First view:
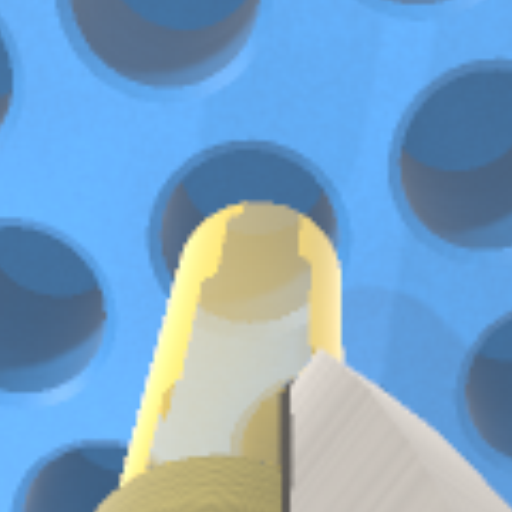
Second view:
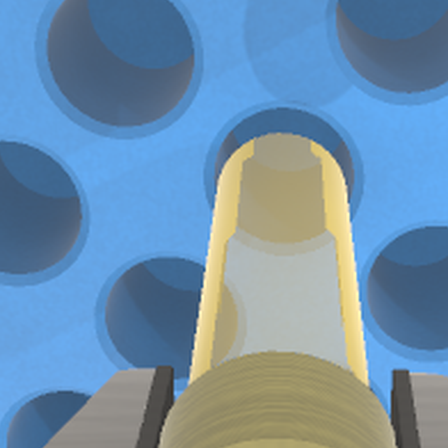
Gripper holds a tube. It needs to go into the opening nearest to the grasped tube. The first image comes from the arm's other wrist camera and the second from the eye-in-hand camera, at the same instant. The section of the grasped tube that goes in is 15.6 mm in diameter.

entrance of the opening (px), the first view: [249, 242]
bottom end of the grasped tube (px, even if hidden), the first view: [259, 279]
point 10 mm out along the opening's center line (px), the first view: [247, 272]
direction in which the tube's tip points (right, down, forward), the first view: [0.02, -0.46, 0.89]
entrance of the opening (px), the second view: [284, 180]
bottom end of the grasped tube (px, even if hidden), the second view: [282, 193]
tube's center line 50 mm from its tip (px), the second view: [279, 385]
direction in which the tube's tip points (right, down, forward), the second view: [-0.03, -0.49, 0.87]
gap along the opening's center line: 9.7 mm
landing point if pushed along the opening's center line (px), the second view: [283, 170]
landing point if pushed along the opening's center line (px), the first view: [260, 249]
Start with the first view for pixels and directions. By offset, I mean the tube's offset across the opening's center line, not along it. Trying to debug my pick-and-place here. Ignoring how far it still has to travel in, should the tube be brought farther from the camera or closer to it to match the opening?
Closer
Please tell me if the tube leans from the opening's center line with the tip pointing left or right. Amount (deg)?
right, 2°
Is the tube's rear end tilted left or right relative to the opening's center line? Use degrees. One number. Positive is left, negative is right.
2
